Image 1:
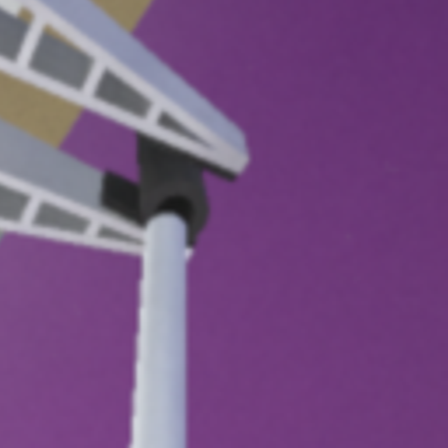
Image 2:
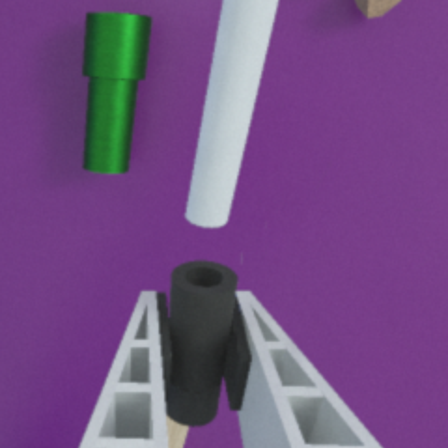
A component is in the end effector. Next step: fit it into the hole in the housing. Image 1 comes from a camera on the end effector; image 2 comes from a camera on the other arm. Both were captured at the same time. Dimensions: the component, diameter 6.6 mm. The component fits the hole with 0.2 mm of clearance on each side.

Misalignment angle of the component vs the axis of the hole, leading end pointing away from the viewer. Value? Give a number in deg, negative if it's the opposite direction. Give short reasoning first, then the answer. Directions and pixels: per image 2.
If it were straight, the component would be seen about 65° from end-on
It's seen about 64° from end-on
Its back end leans 65 - 64 = 1° toward the viewer, so its leading end points away from the viewer
Final answer: 1
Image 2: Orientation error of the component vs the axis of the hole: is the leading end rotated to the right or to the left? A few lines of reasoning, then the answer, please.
Leading end at [206, 217]
20 mm back along its center line: [233, 85]
If it were straight, that would be at [220, 84]
The difference has a component of 13.0 px to the right
At about 7.49 px/mm, that's 13.0 / 7.49 = 1.7 mm
Its back end leans asin(1.7 / 20) = 5° that way, so its leading end points to the left
Final answer: Left
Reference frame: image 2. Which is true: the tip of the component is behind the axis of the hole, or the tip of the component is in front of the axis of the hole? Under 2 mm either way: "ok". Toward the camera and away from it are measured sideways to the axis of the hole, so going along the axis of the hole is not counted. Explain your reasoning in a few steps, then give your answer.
Image 2: leading end at [206, 217], hole at [204, 276]
Image 1: leading end at [165, 233], hole at [175, 213]
Let g be the gap along the axis, d the offset away from image 2's camera, and s the offset to the right in image 2
s ≈ -0.7 mm
In image 2 it looks 9.6 mm out along the axis: 0.85 g + 0.52 d = 9.6
In image 1 it looks -1.9 mm across the axis (right is positive): 0.69 d - 0.72 s = -1.9
Solving: g = 13.4 mm, d = -3.5 mm
Final answer: In front
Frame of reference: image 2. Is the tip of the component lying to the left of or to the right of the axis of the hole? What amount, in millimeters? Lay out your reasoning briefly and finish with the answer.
Leading end at [206, 217], hole at [204, 276]
Gap along the axis ≈ 13.3 mm
Pushed straight in, it lands at [199, 286]
Its miss has a component of 3.9 px to the left
Scale that way ≈ 5.73 px/mm
Offset = 3.9 / 5.73 = 0.7 mm
Final answer: 0.7 mm left
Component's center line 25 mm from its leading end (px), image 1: [162, 316]
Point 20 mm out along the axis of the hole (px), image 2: [215, 169]
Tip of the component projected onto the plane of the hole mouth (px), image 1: [162, 200]
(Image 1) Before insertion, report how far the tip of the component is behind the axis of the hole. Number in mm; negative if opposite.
-3.0
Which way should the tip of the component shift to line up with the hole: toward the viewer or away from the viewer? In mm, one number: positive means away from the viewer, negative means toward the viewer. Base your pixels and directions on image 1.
3.0
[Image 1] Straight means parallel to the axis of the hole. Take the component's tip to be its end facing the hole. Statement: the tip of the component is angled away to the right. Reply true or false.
true
